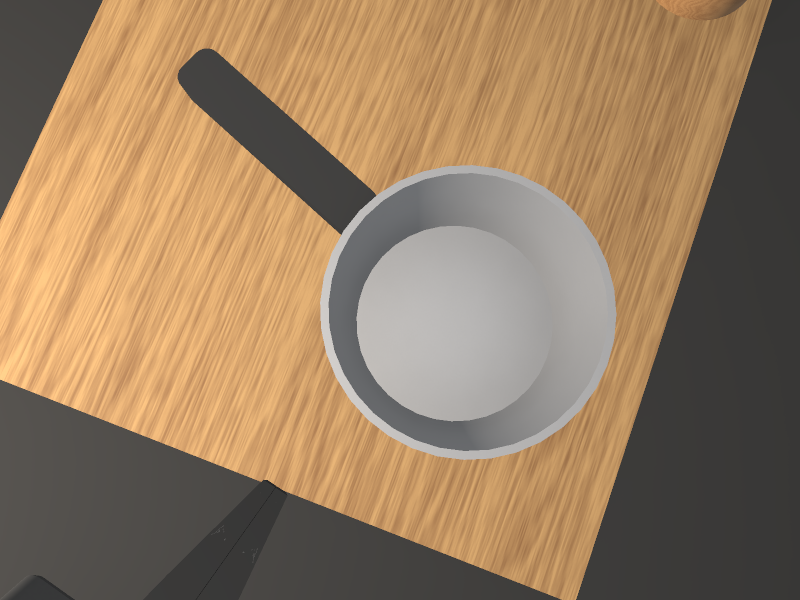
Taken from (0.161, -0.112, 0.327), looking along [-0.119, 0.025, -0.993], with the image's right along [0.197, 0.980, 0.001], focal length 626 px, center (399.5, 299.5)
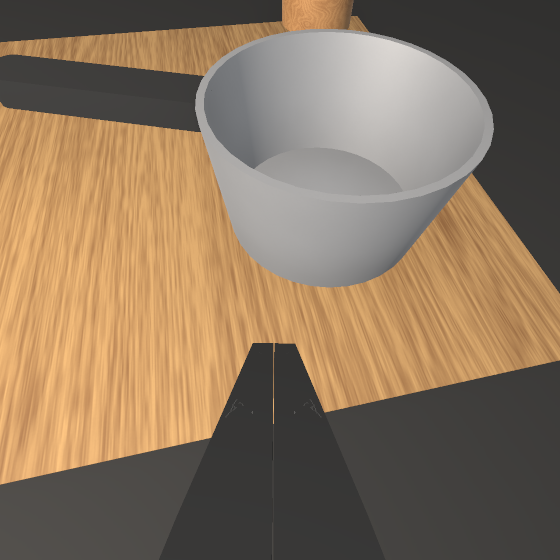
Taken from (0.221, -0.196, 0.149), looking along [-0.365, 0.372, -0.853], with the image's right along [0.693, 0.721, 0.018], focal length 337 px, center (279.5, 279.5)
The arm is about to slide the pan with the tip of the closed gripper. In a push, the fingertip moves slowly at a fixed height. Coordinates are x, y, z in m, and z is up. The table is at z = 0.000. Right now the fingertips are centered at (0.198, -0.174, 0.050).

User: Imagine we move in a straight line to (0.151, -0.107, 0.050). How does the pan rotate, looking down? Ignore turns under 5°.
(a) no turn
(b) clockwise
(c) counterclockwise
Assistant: a

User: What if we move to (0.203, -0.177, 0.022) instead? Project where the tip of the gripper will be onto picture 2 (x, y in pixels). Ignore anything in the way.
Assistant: (277, 401)

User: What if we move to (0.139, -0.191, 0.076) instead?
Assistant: (87, 223)

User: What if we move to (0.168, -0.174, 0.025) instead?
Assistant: (222, 328)

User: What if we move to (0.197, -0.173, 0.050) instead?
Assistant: (275, 356)

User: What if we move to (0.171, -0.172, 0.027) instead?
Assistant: (232, 327)

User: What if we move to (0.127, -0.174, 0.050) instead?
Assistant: (145, 228)

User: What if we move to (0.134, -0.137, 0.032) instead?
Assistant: (236, 218)
